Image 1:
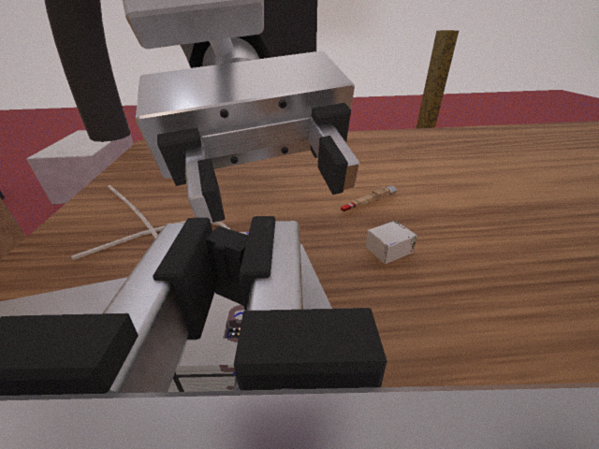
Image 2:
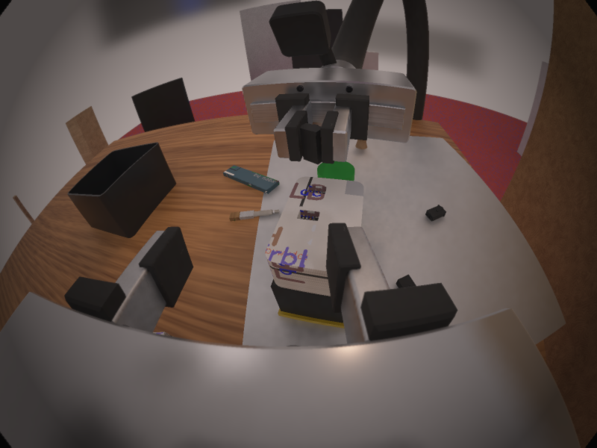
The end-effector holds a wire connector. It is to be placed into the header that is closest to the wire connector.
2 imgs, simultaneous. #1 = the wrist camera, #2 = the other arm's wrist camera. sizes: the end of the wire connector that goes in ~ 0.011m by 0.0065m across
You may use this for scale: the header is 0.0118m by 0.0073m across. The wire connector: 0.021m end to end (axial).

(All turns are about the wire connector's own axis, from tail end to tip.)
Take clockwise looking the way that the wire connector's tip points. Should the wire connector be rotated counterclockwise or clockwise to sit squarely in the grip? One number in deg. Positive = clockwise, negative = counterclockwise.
-28

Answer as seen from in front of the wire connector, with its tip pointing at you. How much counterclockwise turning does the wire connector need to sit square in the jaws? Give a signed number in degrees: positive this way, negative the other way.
-28
